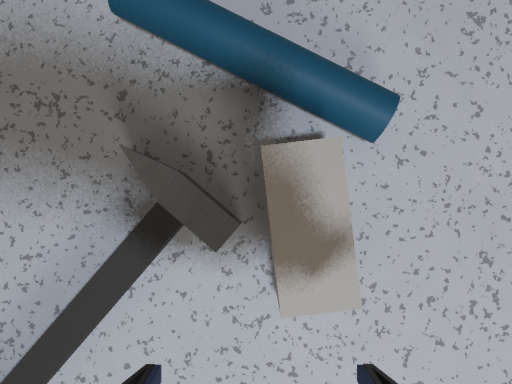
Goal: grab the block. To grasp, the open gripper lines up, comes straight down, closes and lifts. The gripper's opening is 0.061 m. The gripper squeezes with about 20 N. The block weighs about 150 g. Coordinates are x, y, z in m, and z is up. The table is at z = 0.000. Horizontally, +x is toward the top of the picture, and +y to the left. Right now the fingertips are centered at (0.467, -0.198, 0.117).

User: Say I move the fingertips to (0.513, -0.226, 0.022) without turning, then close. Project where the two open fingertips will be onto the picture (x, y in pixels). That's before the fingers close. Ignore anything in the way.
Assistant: (254, 210) and (358, 210)

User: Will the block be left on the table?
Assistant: No

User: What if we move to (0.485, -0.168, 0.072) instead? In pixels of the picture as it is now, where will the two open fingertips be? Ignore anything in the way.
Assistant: (122, 279) and (259, 279)

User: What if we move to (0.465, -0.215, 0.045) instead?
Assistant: (232, 306) and (350, 306)
